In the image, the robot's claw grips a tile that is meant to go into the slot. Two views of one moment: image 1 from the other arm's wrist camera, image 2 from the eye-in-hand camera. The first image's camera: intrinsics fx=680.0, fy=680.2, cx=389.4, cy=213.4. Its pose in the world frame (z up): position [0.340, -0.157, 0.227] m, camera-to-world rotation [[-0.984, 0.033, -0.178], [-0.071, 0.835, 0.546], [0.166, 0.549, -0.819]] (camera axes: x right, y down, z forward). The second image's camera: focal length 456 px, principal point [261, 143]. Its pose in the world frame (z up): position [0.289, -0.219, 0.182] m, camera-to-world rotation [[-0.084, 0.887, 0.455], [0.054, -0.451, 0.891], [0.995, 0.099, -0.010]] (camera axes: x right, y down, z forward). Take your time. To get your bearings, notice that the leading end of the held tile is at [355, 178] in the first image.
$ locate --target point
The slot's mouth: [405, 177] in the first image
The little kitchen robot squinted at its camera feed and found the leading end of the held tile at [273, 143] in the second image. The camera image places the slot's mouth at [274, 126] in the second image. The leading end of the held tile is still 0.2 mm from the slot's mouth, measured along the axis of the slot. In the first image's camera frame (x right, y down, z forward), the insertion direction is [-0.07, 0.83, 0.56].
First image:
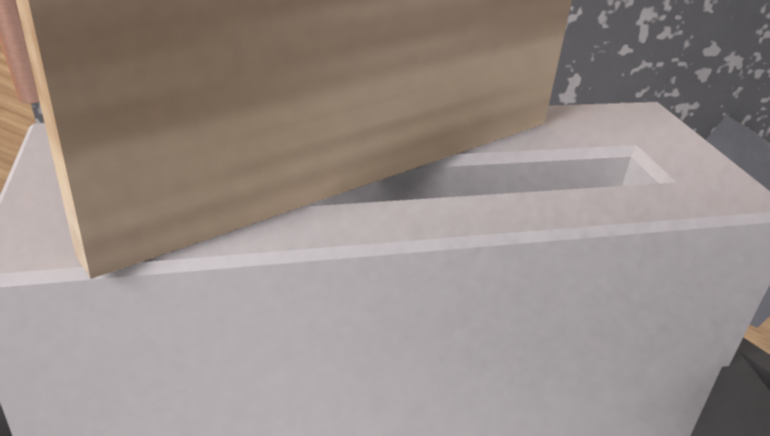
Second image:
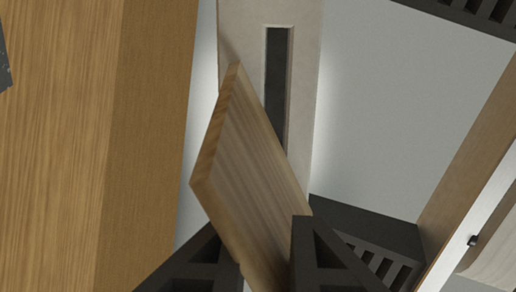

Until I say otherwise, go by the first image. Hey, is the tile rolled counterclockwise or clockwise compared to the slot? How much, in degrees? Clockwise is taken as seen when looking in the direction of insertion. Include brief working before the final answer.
Across its leading end, its midline runs from [83, 269] to [533, 119]
Matched to the slot, that would run from [70, 194] to [594, 165]
So it's rolled about 25° counterclockwise
=> Counterclockwise, 25 degrees
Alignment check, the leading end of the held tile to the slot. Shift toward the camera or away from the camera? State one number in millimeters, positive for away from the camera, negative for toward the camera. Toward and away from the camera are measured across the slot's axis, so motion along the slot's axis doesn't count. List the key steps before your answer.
The first image: leading end at [355, 178], slot at [405, 177]
The second image: leading end at [273, 143], slot at [274, 126]
Let g be the gap along the axis, d the offset away from the first image's camera, and s the offset to the right in the first image
s ≈ -3.8 mm
In the first image it looks -0.5 mm out along the axis: 0.86 g + 0.51 d + 0.02 s = -0.5
In the second image it looks 0.0 mm across the axis (right is positive): -0.96 d + 0.26 s = 0.0
Solving: g = 0.1 mm, d = -1.0 mm
=> 1.0
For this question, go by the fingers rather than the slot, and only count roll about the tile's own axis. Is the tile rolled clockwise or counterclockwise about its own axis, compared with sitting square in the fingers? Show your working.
Across its leading end, its midline runs from [83, 269] to [533, 119]
Square in the fingers, that would run from [70, 194] to [594, 165]
So it's rolled about 25° counterclockwise
=> Counterclockwise
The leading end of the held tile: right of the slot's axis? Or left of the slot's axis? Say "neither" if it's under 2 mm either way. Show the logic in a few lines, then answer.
Leading end at [355, 178], slot at [405, 177]
Gap along the axis ≈ 0.2 mm
Pushed straight in, it lands at [355, 180]
Its miss has a component of 49.8 px left
Scale that way ≈ 13.25 px/mm
Offset = 49.8 / 13.25 = 3.8 mm
=> Left
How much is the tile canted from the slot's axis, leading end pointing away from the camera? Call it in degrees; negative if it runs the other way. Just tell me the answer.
0
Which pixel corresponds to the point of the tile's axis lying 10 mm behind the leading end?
[362, 50]
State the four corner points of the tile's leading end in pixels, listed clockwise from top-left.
[76, 257], [522, 114], [544, 125], [91, 281]
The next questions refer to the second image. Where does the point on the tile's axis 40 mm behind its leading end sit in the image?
[269, 275]
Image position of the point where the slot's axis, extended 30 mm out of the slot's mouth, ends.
[271, 209]
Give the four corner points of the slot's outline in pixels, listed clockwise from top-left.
[265, 27], [290, 28], [281, 208], [260, 207]
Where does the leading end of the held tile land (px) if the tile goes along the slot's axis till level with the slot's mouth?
[273, 143]
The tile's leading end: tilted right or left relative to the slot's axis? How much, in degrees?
0 degrees
